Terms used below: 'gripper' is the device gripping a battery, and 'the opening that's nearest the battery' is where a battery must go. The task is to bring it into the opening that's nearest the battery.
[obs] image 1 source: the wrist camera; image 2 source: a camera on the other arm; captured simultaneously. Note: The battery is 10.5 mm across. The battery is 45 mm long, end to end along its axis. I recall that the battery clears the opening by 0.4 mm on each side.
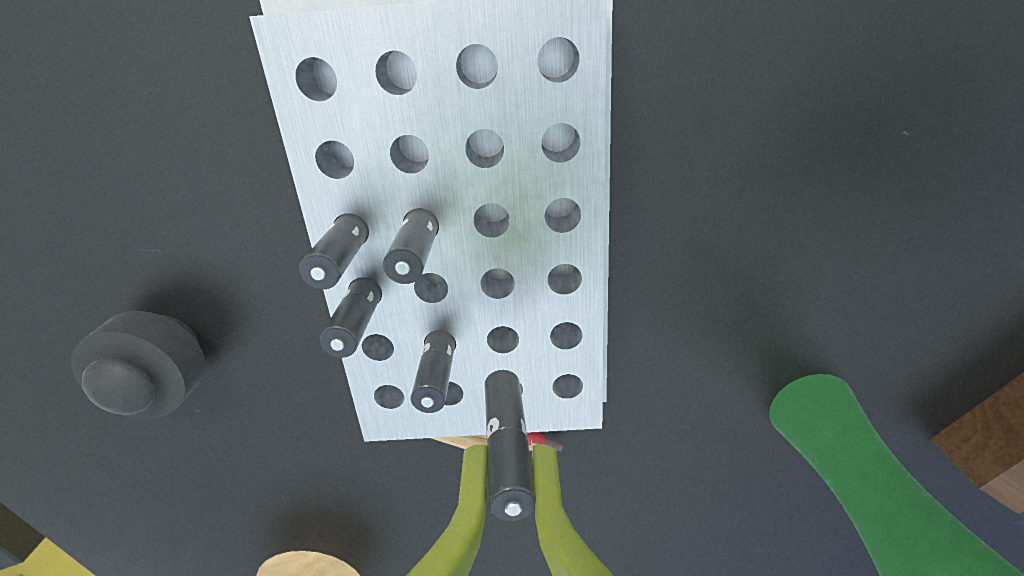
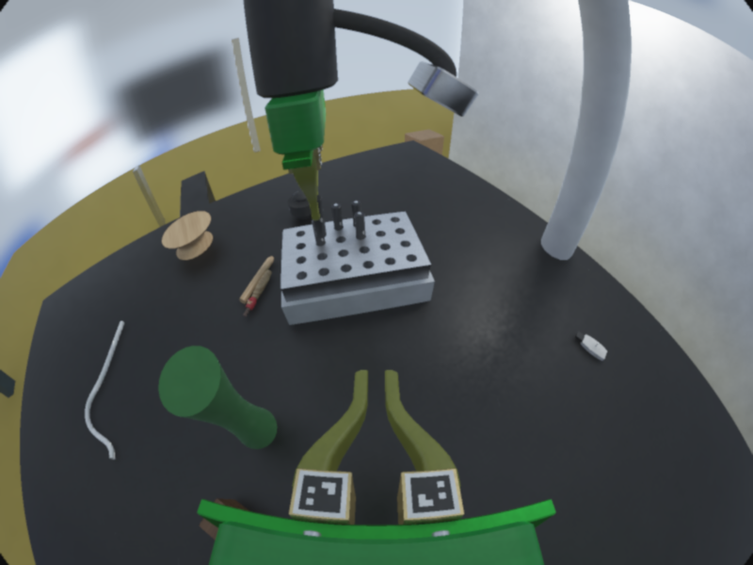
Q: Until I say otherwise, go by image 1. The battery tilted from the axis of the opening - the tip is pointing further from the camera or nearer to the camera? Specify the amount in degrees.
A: further, 1.2°
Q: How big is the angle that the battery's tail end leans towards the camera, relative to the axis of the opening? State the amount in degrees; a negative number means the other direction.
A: 1.2
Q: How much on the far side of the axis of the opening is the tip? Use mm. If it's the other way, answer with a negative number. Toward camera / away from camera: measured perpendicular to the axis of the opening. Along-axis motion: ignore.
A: -3
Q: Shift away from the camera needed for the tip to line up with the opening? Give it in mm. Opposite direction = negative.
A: 3
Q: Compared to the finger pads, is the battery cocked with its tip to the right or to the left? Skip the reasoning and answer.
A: left
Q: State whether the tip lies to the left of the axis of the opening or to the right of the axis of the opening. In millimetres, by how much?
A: 0 mm
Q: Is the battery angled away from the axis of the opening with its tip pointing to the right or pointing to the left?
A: left
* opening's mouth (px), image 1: (502, 339)
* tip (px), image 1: (502, 383)
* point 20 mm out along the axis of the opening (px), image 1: (502, 375)
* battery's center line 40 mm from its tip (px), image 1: (511, 491)
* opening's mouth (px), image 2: (322, 256)
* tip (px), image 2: (321, 235)
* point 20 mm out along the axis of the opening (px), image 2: (319, 241)
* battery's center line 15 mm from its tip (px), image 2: (319, 223)
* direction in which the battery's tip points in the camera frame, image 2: [-0.01, 0.61, 0.80]
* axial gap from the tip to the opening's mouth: 28 mm
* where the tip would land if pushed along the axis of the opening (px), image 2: (325, 256)
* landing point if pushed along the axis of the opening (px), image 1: (503, 332)
